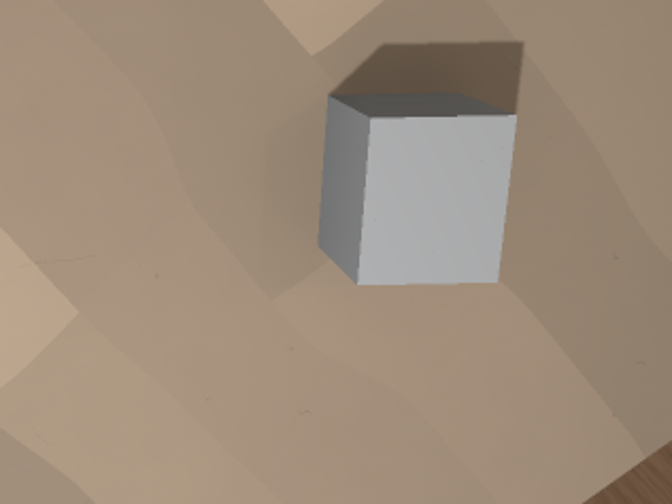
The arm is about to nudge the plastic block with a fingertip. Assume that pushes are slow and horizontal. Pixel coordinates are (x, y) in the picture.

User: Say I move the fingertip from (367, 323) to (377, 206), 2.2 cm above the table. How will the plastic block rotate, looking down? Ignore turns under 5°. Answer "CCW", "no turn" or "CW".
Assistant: CW
